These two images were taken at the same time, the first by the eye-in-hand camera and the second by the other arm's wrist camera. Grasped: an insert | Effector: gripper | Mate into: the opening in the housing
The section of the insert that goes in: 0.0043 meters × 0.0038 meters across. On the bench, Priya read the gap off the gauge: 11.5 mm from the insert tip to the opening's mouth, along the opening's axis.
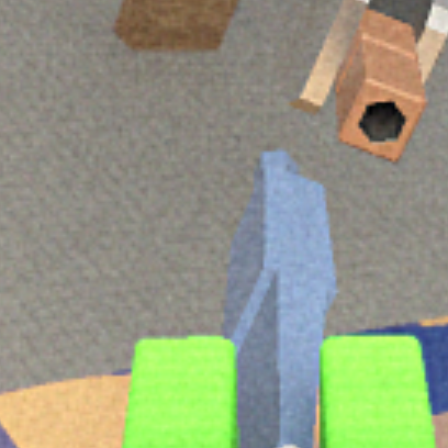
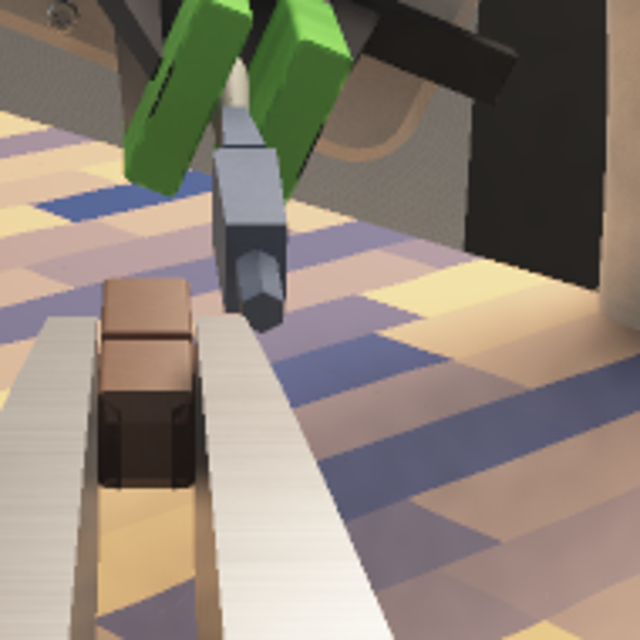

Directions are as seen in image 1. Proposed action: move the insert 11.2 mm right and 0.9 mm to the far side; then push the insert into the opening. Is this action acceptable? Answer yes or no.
Yes. It's already straight, so go ahead.
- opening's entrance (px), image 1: [382, 122]
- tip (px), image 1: [275, 167]
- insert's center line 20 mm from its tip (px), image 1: [276, 263]
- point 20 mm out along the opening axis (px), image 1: [392, 207]
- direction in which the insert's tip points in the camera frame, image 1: [-0.02, -0.55, 0.84]
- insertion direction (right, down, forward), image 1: [-0.01, -0.55, 0.84]
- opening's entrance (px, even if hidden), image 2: [146, 320]
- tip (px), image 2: [263, 312]
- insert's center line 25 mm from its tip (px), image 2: [247, 216]
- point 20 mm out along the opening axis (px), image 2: [146, 236]
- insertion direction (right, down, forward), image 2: [0.00, 0.39, -0.92]
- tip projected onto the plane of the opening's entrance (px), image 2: [270, 365]
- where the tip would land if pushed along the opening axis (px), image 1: [276, 120]
